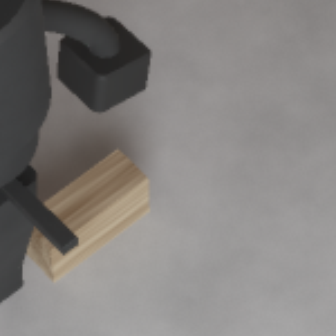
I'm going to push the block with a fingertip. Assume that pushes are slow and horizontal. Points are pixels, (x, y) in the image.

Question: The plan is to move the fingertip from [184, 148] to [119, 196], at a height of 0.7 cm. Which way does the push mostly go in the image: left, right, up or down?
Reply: left

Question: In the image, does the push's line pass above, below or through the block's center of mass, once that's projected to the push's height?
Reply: Through it

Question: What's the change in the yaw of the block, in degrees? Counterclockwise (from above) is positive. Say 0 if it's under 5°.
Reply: 0
